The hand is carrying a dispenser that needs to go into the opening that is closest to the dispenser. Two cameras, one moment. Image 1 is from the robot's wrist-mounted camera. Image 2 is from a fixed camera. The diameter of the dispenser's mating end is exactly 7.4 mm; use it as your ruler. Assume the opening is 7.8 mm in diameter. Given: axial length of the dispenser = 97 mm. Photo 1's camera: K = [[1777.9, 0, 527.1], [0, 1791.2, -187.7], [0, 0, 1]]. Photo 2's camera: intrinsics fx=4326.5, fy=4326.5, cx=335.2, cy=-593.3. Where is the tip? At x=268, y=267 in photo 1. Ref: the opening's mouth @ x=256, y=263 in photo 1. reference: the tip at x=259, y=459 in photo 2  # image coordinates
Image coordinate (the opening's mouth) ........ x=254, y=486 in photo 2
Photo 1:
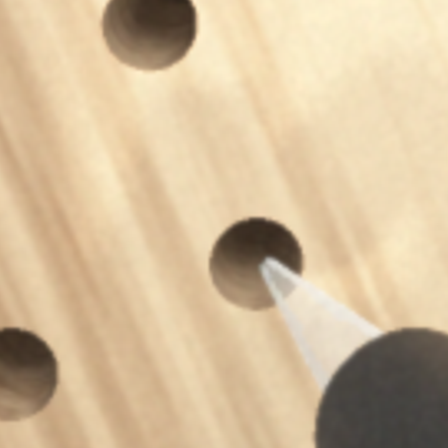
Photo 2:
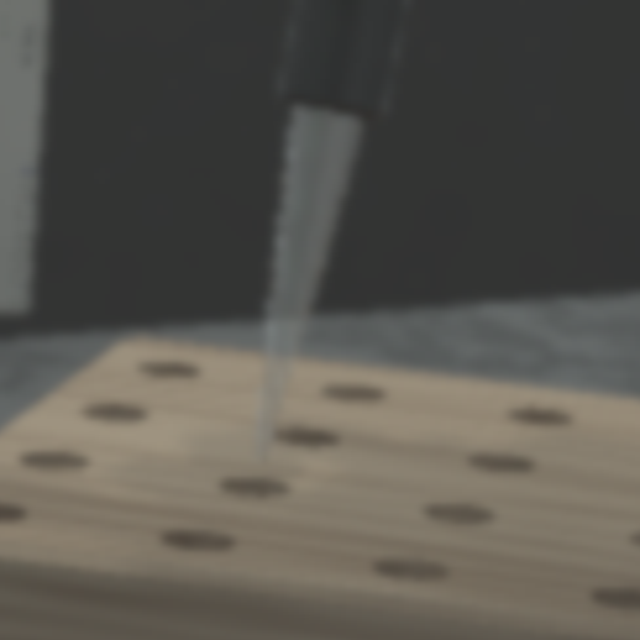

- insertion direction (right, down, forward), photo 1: [-0.11, -0.05, 0.99]
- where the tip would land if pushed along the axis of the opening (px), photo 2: x=257, y=484
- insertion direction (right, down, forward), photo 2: [-0.06, 1.00, 0.02]
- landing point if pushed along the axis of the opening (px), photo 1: x=270, y=258
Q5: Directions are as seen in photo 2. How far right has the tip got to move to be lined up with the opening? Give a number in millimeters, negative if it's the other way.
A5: -0.3
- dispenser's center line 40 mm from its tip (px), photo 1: x=419, y=436
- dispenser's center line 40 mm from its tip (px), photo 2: x=335, y=80
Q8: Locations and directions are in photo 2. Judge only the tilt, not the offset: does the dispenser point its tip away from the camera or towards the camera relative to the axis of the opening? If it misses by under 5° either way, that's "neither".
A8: towards
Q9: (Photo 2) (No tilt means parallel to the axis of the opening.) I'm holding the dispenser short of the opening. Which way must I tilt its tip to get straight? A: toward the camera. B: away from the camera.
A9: B
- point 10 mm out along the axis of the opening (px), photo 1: x=251, y=302
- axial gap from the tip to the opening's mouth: 2.6 mm
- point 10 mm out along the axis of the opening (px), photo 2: x=260, y=391
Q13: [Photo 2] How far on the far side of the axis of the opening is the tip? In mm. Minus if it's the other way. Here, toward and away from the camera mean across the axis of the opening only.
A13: +1.1
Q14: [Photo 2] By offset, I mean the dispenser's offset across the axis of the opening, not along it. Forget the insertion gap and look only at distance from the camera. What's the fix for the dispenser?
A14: Move it toward the camera.
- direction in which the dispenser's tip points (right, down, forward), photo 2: [-0.20, 0.96, -0.21]
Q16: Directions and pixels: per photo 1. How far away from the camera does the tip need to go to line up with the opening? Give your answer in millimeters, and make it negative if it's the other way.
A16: +0.6
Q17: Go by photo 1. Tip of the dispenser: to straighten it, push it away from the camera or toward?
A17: Toward
